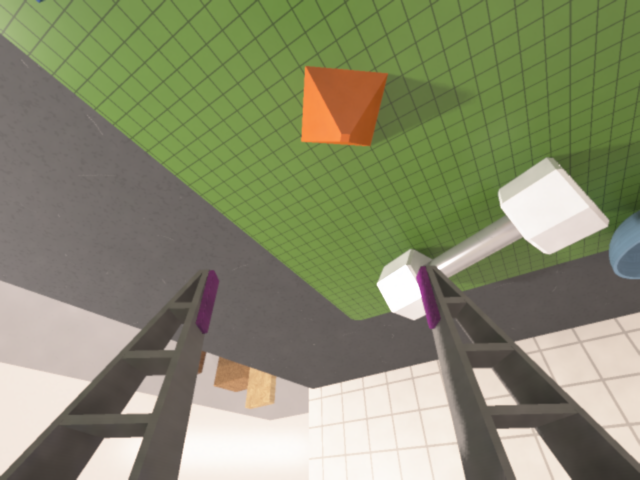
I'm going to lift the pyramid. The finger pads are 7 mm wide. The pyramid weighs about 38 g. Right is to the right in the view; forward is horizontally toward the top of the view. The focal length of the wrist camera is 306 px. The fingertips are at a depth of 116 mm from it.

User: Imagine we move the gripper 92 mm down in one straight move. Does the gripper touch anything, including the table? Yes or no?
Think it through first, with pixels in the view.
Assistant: Path of the gripper's tip: (317, 273) to (315, 140)
Height above the table: 151 mm to 59 mm
Nothing is in the way.
Answer: No
